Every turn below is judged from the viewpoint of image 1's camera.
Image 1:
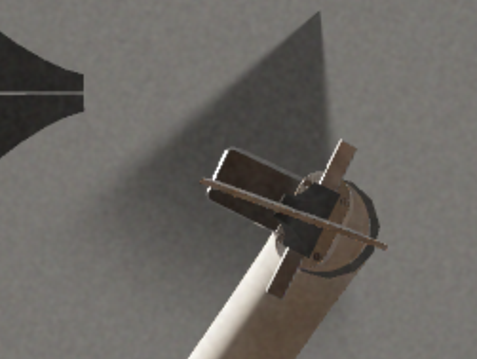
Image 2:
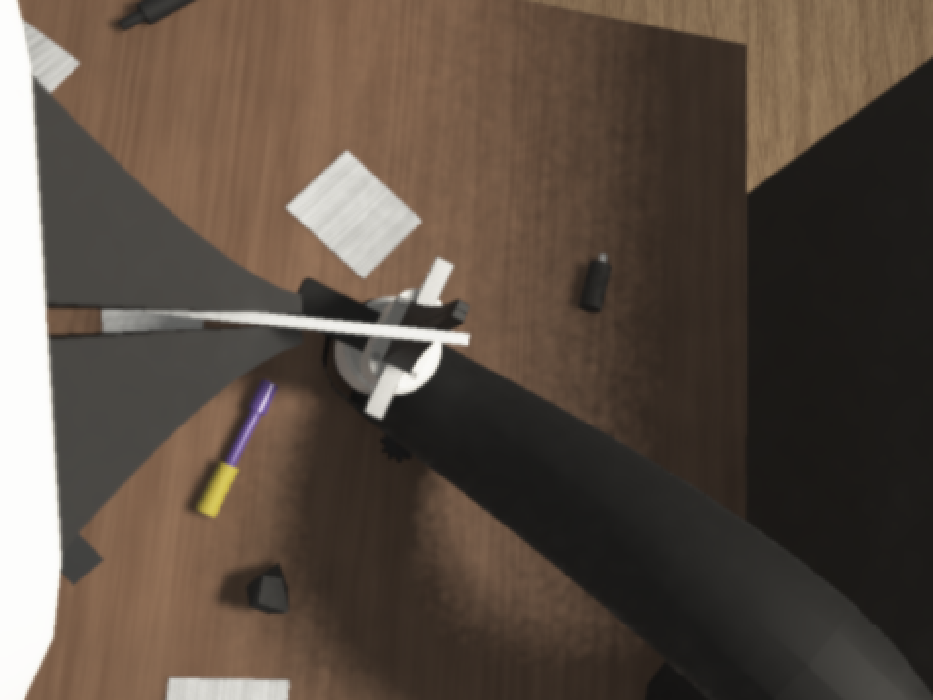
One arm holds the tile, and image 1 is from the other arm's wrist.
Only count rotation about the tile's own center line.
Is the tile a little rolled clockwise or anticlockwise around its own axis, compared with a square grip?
anticlockwise

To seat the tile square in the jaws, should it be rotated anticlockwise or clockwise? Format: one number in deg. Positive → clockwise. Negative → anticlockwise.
+7

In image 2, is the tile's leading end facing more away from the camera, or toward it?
away
